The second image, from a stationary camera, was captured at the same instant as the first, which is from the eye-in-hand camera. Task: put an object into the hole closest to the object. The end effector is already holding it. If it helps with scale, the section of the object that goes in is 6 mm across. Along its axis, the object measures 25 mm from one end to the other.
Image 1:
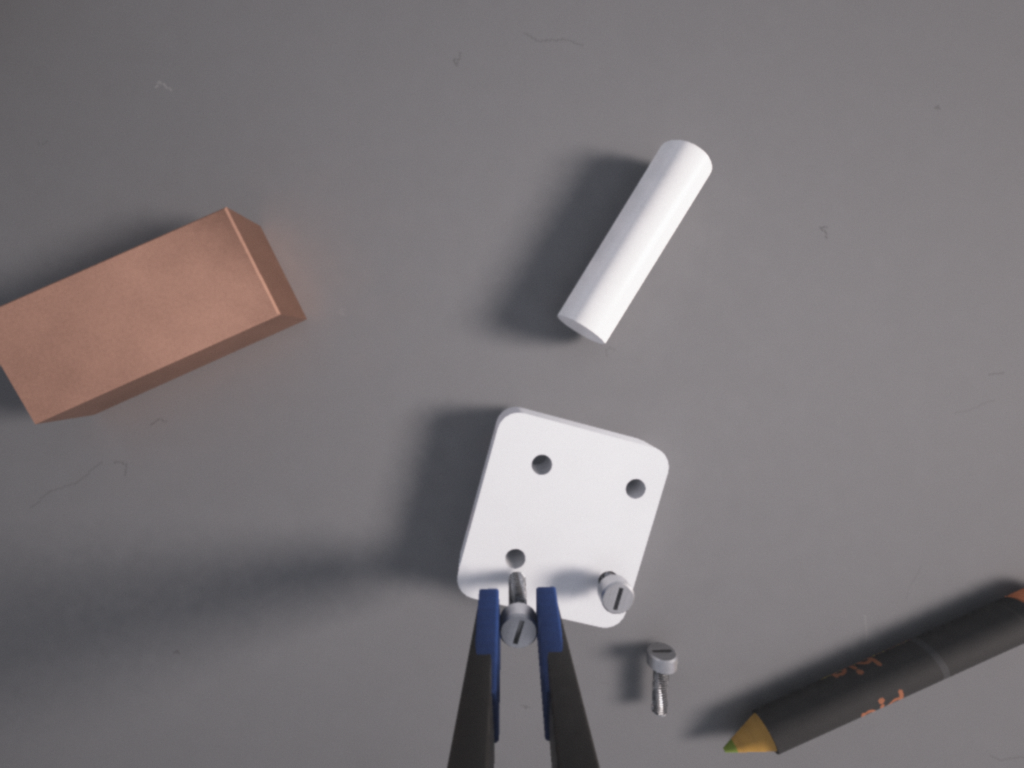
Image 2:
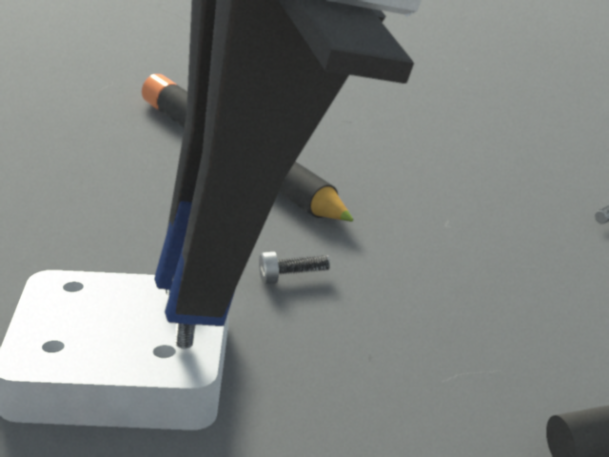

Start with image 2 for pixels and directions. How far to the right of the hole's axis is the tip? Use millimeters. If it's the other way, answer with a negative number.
6
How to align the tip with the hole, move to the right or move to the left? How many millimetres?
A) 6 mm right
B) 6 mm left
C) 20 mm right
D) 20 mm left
B
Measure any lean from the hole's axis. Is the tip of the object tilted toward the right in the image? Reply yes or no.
no
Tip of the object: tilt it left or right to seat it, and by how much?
Right by 6°
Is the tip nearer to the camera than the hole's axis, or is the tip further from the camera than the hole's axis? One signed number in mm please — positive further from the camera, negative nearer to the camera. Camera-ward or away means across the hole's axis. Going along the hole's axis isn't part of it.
1
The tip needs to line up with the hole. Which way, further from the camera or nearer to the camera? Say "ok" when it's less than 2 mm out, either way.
ok
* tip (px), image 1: (517, 578)
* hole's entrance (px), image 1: (515, 558)
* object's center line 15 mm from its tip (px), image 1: (517, 608)
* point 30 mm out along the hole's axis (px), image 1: (523, 611)
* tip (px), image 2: (184, 343)
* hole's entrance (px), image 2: (164, 351)
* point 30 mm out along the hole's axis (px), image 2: (162, 269)
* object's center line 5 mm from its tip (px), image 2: (185, 331)
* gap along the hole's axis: 2 mm
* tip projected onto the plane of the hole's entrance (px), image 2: (184, 348)
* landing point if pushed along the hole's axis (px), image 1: (516, 576)
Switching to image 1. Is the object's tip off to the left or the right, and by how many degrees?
The right, 4°
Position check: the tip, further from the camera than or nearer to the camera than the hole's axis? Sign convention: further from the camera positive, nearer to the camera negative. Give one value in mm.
6
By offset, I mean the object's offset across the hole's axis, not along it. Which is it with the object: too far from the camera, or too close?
Too far from the camera, 6 mm.
